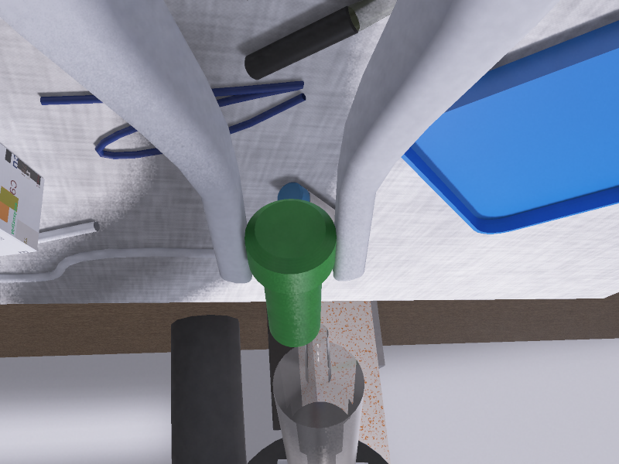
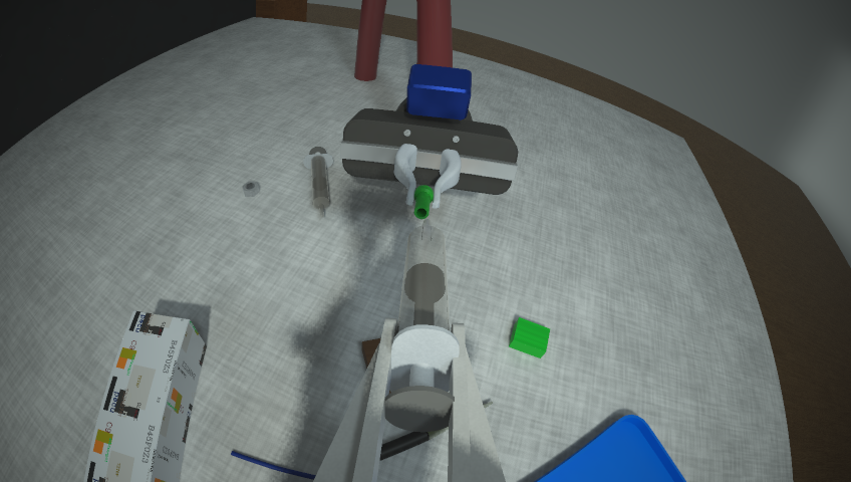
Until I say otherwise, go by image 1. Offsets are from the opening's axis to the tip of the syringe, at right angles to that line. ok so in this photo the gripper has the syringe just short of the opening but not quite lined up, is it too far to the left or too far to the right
too far to the right
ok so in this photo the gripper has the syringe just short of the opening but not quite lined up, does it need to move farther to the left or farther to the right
farther to the left
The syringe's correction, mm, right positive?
-3 mm
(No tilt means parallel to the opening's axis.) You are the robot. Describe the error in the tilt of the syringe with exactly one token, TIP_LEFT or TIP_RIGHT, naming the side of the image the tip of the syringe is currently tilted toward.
TIP_LEFT
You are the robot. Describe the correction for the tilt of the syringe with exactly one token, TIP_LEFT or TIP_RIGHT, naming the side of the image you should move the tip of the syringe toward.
TIP_RIGHT
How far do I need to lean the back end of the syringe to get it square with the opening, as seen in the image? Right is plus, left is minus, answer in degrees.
-1.6°
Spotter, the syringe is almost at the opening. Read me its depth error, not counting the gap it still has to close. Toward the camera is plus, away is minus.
-1 mm
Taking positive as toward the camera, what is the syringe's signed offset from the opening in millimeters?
-1 mm
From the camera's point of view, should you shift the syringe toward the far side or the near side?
The near side
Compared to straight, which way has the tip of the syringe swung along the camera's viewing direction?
Away from the camera
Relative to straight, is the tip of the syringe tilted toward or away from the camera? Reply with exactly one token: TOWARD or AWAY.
AWAY
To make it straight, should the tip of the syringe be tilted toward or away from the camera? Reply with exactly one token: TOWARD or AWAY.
TOWARD
